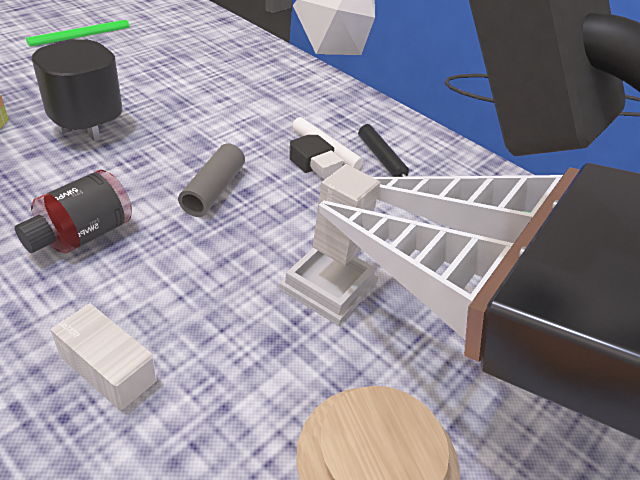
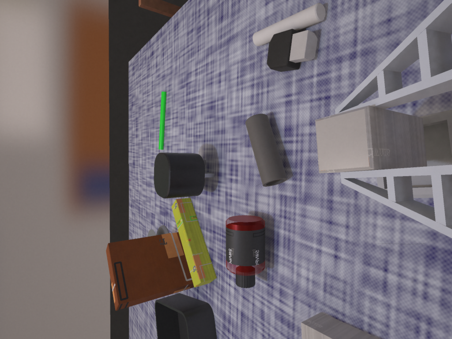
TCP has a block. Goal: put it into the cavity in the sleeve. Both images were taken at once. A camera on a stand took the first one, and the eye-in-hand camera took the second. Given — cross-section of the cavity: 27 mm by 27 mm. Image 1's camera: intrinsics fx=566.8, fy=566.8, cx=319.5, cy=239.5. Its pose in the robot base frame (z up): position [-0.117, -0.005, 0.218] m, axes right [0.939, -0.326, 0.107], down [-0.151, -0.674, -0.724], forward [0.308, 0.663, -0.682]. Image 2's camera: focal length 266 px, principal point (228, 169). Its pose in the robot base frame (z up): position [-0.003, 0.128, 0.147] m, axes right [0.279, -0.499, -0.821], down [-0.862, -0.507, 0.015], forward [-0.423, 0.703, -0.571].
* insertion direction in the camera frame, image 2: [0.82, -0.02, 0.57]
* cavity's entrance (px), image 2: (413, 157)
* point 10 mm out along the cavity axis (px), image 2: (402, 156)
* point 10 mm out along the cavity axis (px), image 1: (334, 256)
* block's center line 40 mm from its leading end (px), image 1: (351, 183)
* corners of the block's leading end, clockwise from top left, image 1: (314, 248), (335, 230), (363, 246), (343, 265)
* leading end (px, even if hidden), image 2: (398, 146)
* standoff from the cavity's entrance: 12.5 mm
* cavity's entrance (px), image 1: (331, 270)
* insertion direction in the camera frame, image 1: [-0.11, 0.72, 0.68]
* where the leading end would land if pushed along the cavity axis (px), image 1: (336, 265)
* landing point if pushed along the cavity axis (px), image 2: (411, 147)
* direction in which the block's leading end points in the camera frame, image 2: [0.82, -0.02, 0.57]
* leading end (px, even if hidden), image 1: (339, 247)
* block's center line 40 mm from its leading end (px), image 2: (343, 142)

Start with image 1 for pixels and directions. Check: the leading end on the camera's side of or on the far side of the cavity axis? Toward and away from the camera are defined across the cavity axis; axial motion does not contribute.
far side

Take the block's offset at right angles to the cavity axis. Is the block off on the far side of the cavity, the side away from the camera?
Yes
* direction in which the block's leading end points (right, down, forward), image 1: [-0.11, 0.72, 0.68]

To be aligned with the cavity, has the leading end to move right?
no

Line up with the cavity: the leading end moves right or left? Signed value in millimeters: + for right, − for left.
-1.8

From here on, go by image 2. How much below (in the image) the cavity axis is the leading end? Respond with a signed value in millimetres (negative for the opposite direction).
-4.3

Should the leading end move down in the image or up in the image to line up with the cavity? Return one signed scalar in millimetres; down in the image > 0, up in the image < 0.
4.3
